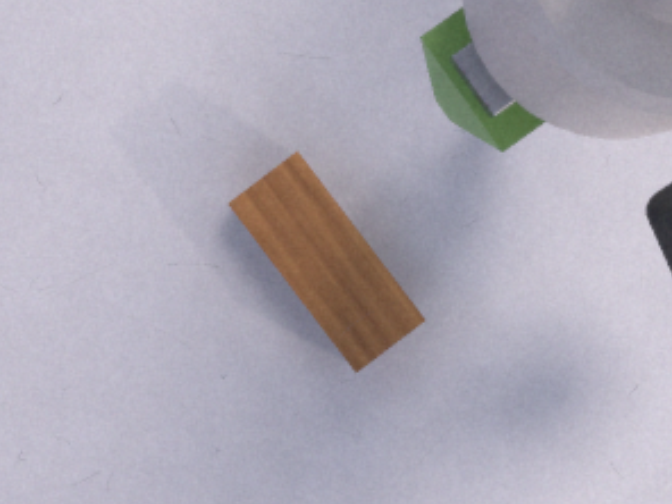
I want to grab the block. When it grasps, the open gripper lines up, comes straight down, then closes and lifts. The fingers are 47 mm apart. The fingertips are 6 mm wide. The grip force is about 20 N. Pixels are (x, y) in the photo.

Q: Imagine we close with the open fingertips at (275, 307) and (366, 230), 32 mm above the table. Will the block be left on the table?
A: Yes.
